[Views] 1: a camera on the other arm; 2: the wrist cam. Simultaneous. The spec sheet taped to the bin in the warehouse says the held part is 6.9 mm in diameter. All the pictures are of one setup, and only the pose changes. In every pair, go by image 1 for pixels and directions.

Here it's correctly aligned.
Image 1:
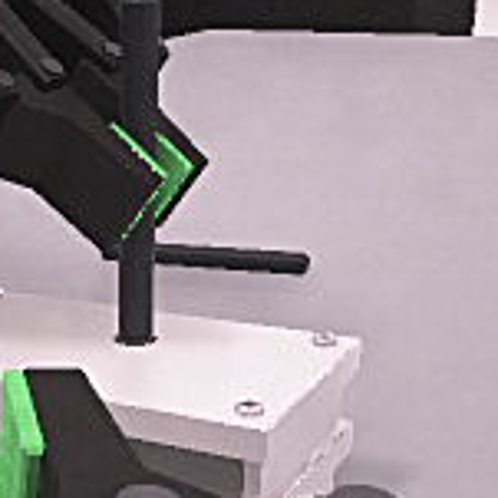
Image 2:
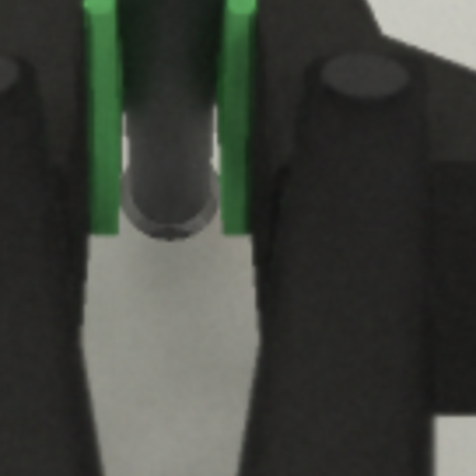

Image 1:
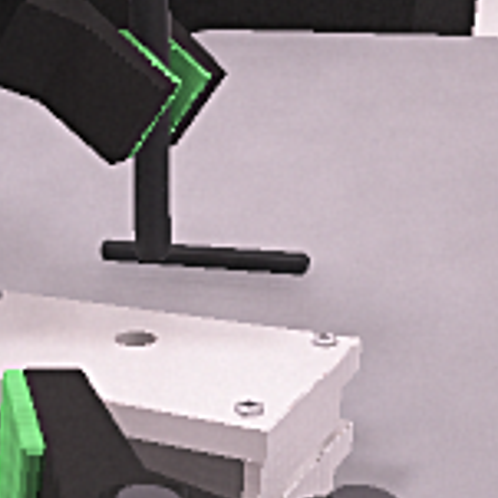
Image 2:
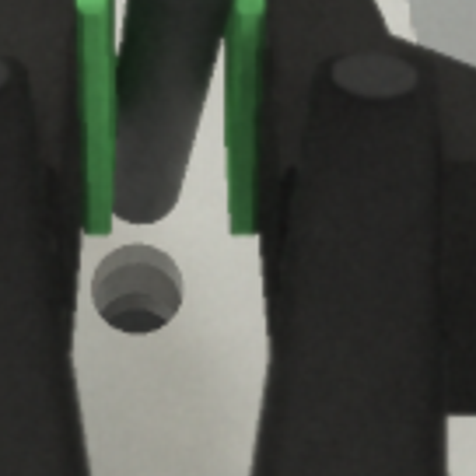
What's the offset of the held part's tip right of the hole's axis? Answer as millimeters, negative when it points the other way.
3.2

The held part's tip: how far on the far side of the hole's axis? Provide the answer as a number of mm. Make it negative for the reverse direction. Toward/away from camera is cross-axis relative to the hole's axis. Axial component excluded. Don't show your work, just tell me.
-2.1

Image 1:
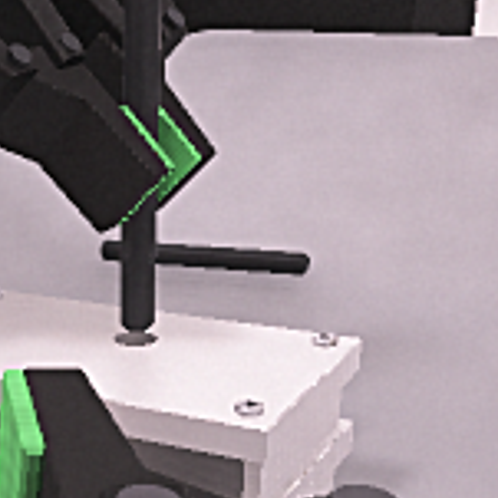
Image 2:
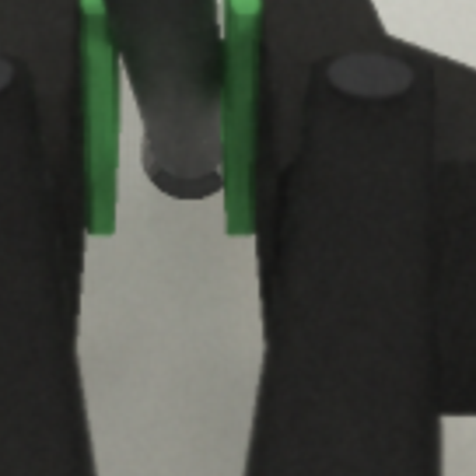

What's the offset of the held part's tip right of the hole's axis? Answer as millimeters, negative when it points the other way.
0.2

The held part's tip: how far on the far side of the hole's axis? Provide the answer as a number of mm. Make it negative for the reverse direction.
-0.2

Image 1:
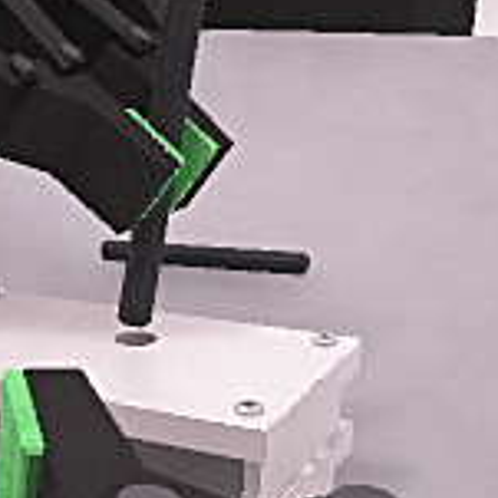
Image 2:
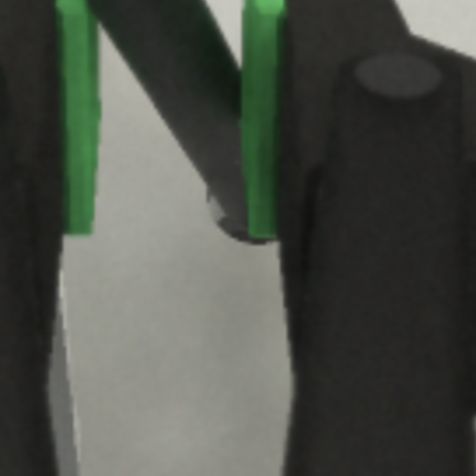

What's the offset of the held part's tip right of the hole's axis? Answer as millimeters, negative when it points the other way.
-0.5

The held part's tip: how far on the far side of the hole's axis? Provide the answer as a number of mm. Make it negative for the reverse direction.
0.3

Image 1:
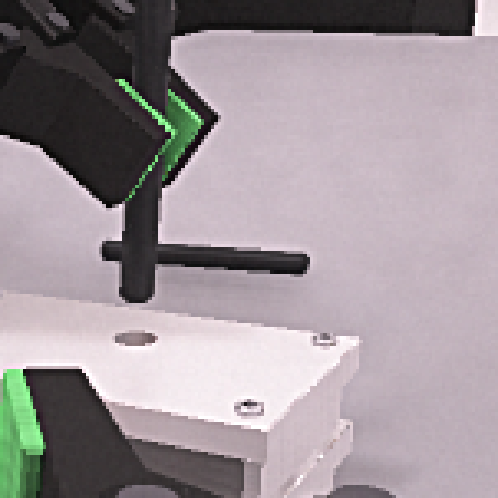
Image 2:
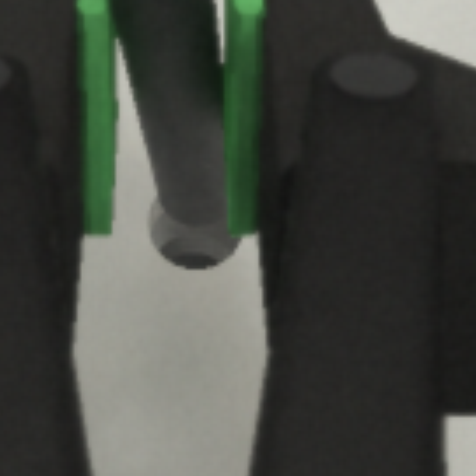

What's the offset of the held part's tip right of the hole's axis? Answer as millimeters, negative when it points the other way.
0.0

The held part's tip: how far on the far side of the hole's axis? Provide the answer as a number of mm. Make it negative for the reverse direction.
-0.1
